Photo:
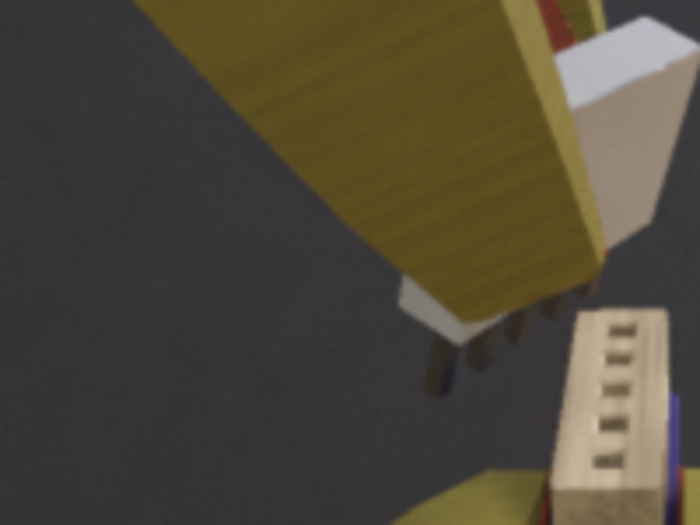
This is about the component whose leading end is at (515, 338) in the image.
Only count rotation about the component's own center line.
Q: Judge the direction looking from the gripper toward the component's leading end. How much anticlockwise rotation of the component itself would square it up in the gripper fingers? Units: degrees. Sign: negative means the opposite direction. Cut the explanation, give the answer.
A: 29
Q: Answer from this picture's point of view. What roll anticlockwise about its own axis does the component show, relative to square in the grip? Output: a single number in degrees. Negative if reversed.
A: -29
